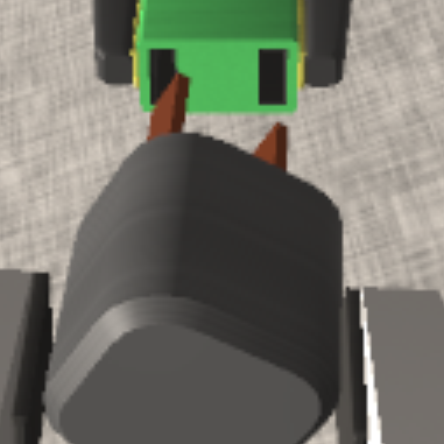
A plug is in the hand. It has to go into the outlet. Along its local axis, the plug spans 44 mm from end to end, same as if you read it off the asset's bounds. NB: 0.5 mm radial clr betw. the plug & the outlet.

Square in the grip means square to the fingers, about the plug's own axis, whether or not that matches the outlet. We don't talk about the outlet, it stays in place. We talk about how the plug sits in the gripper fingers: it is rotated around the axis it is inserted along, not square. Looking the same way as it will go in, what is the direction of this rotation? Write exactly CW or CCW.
CW

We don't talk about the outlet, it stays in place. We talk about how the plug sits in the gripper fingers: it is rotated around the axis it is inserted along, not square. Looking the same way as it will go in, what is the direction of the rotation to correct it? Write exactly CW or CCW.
CCW

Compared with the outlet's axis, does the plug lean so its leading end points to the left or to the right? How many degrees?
2.6° right

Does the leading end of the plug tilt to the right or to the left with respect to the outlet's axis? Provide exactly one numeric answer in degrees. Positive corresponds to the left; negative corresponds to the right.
-2.6

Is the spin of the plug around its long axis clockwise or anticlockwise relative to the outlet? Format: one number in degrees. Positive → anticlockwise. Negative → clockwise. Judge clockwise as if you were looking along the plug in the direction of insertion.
-30.5

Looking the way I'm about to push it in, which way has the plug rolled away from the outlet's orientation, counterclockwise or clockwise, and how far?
Clockwise, 30.5°.

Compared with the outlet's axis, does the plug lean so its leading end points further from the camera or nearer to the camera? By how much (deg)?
0.0°

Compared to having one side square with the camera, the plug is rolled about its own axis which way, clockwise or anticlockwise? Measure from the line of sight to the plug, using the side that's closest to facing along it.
Clockwise

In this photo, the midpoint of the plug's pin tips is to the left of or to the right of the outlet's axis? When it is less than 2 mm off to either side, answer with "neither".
neither

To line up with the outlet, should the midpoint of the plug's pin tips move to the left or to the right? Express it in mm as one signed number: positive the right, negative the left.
-0.5
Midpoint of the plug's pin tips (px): [220, 116]
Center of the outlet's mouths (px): [218, 77]
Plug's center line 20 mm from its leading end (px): [207, 237]
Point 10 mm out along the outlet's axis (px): [215, 132]
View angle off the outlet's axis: 37.1°
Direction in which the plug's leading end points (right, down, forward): [0.06, -0.71, 0.71]

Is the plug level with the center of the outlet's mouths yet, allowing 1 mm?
No
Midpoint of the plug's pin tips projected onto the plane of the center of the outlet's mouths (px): [222, 77]
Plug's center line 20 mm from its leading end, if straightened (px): [216, 237]
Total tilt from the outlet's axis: 2.6°
